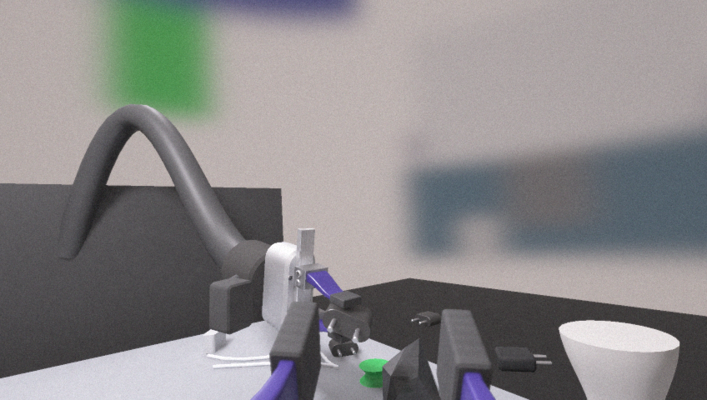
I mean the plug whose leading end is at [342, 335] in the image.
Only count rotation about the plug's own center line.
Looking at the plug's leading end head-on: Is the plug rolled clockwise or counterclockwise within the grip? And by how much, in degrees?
clockwise, 15°

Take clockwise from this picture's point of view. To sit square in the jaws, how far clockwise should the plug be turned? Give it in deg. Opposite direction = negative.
-15
